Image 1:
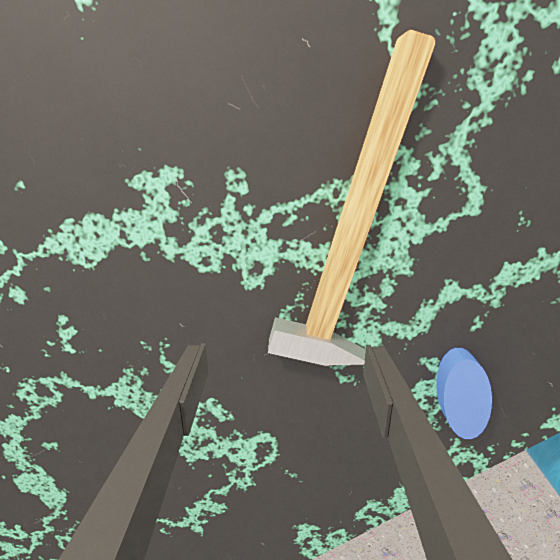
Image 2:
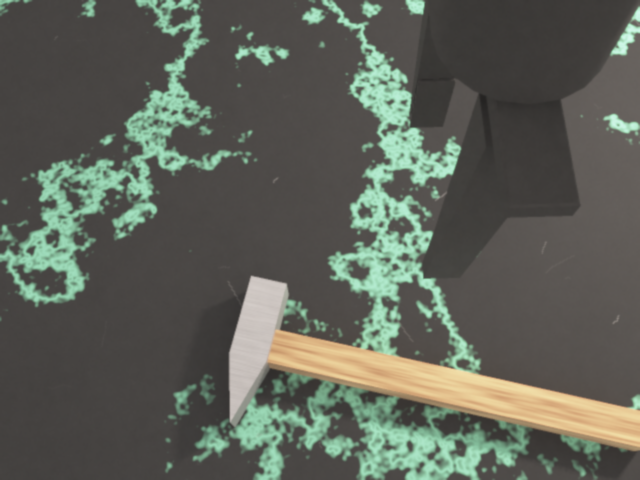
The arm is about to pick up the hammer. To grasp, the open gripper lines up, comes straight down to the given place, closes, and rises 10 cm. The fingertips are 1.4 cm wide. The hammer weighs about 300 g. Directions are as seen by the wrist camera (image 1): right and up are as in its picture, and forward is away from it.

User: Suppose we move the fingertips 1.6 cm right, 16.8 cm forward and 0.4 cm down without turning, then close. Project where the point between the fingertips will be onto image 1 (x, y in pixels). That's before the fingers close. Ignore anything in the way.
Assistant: (302, 322)

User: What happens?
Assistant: It's held firmly, and lifts cleanly.

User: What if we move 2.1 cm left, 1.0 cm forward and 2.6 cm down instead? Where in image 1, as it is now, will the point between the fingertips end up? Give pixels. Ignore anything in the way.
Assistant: (236, 415)

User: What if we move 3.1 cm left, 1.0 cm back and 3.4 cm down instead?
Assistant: (203, 457)

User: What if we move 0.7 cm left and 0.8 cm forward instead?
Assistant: (269, 355)

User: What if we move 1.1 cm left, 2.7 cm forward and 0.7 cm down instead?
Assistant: (260, 360)

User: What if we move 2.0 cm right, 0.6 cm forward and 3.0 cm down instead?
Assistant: (334, 428)

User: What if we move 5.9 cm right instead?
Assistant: (434, 358)

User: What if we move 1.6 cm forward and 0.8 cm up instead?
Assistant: (285, 333)

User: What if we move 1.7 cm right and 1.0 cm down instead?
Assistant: (327, 383)
